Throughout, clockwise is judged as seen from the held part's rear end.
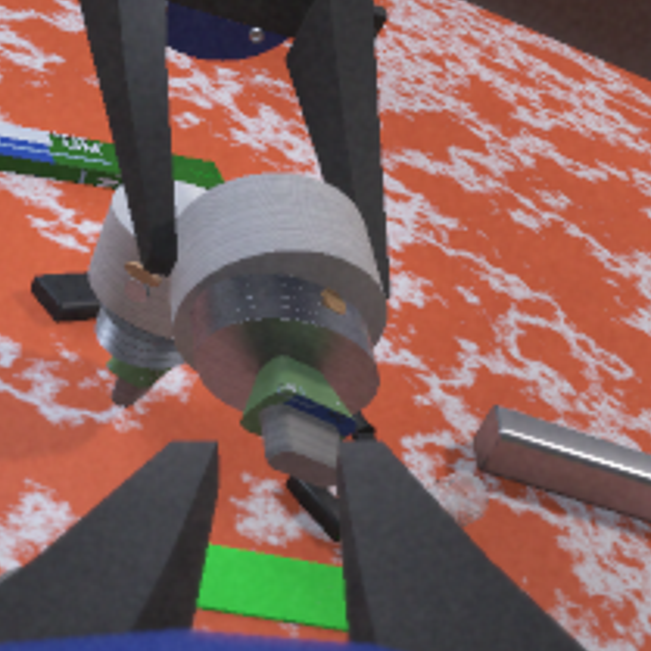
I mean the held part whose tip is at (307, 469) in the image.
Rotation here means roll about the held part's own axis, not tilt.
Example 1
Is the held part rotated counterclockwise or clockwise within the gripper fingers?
counterclockwise
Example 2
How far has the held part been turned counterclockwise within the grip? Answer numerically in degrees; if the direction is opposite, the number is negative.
19
